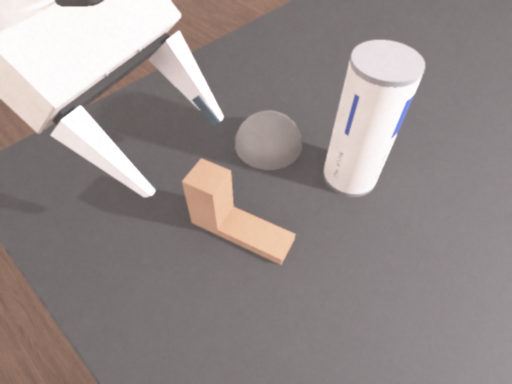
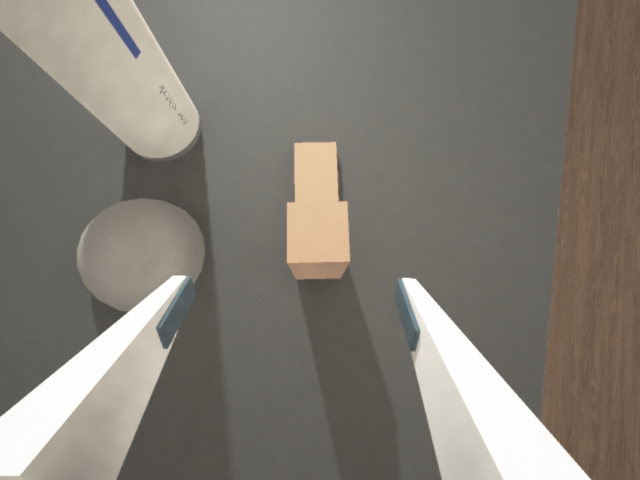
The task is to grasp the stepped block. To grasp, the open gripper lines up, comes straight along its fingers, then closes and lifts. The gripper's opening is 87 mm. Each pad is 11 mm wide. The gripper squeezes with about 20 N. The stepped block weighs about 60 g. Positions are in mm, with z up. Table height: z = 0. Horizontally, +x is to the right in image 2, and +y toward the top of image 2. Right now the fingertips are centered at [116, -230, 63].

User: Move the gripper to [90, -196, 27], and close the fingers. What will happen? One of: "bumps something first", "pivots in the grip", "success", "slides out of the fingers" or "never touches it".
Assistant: bumps something first

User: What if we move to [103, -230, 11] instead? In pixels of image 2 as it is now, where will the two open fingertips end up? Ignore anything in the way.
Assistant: [207, 294] and [354, 295]

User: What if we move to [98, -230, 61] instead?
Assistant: [154, 285] and [354, 288]

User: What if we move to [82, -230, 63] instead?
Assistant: [115, 285] and [317, 287]
